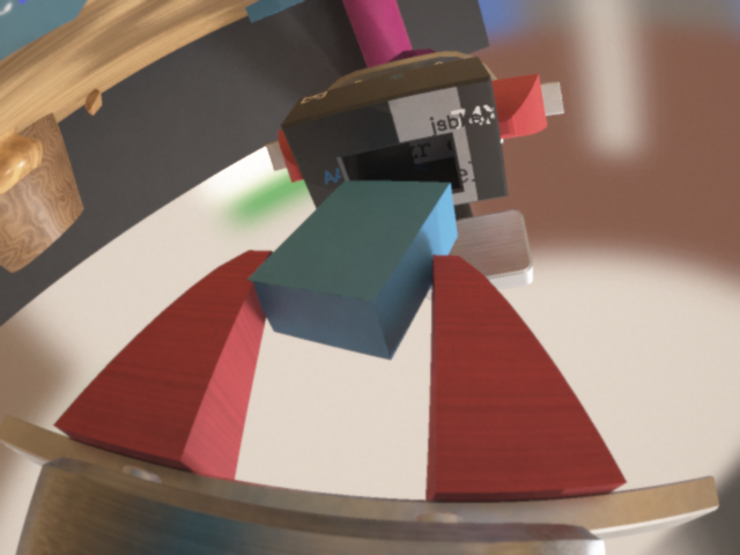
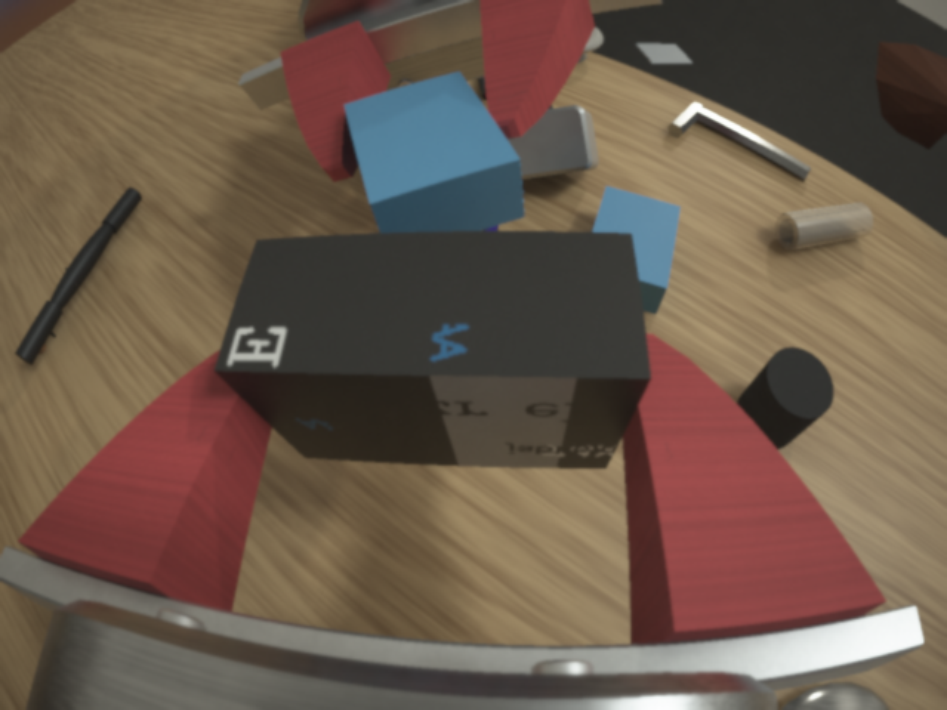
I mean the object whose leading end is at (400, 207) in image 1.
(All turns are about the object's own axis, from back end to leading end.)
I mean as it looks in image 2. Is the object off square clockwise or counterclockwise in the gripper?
Clockwise
